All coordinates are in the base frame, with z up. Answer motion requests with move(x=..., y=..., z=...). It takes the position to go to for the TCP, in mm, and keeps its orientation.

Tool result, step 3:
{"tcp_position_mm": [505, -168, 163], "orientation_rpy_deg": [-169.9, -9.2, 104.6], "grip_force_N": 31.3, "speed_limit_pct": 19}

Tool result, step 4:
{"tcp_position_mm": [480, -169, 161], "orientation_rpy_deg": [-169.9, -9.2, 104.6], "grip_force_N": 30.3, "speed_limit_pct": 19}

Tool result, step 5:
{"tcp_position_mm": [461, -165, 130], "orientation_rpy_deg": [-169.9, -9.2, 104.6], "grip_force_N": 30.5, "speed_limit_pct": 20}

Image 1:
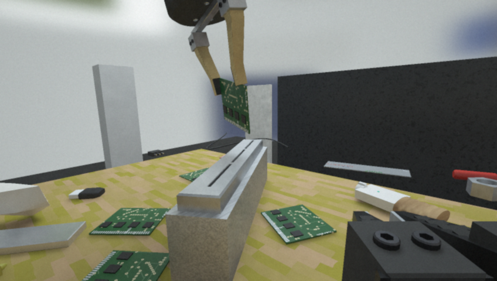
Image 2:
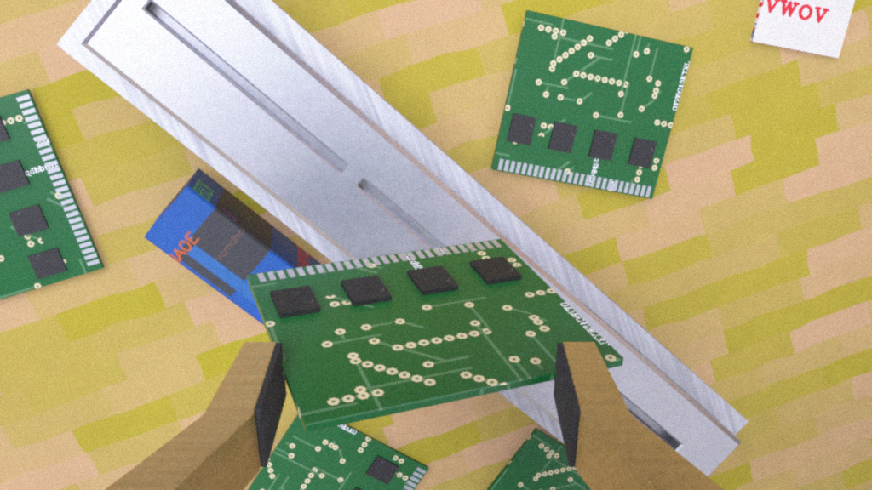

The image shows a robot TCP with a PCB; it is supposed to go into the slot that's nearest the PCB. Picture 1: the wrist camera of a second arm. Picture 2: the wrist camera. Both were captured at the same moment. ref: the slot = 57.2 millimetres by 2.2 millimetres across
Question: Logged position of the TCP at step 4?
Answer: [480, -169, 161]
